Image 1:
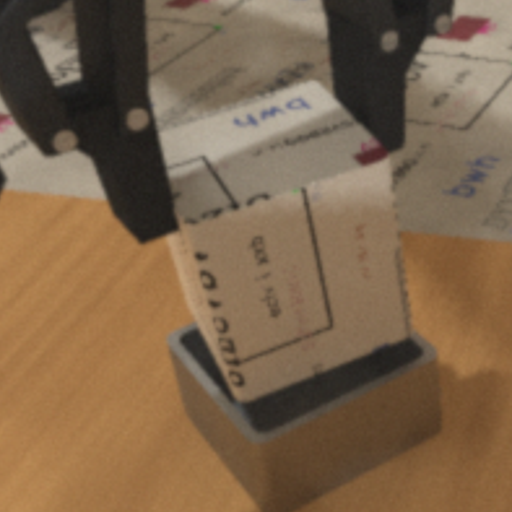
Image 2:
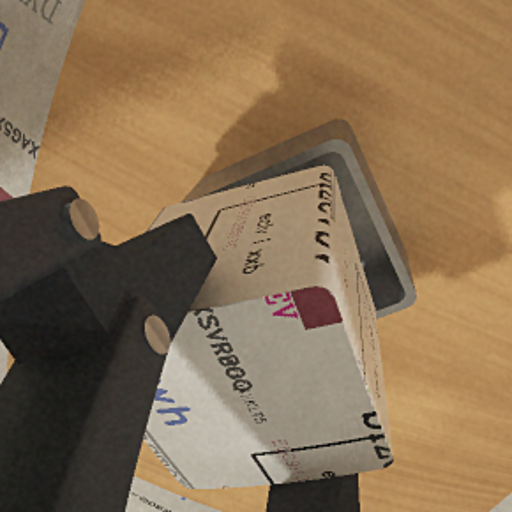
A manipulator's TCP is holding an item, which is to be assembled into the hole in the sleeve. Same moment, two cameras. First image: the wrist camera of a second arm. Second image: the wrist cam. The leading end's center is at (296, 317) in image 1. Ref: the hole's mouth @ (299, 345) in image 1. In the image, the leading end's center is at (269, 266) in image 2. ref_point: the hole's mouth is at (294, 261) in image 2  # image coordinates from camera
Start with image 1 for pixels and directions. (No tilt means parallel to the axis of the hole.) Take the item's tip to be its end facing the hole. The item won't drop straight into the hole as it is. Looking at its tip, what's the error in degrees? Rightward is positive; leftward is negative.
+3°

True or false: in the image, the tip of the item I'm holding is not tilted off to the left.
True

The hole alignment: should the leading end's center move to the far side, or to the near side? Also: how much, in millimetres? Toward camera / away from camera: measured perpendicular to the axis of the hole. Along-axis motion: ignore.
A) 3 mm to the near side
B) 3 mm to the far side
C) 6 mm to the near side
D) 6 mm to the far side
C

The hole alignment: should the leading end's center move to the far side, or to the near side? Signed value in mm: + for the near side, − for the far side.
6

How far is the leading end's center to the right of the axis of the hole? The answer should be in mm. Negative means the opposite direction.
1

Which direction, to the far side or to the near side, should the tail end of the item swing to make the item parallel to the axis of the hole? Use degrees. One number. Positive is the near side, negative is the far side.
-2

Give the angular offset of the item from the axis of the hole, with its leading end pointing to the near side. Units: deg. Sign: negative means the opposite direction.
-2

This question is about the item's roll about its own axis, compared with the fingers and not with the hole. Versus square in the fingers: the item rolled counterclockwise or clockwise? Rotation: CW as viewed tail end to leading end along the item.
Clockwise

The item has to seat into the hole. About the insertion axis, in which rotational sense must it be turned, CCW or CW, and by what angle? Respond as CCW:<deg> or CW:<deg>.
CCW:9
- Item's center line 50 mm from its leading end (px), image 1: (259, 153)
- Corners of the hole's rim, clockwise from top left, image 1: (175, 337), (331, 270), (428, 353), (259, 436)
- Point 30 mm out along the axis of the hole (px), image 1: (282, 249)
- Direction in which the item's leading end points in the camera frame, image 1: [0.10, 0.78, 0.61]
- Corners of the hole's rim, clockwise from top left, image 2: (178, 217), (339, 147), (408, 299), (260, 350)
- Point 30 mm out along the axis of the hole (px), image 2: (281, 324)
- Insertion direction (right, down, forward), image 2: [-0.01, -0.31, 0.95]
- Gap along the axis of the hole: 5 mm
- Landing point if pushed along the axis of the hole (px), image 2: (272, 258)
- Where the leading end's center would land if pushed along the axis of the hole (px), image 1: (299, 330)
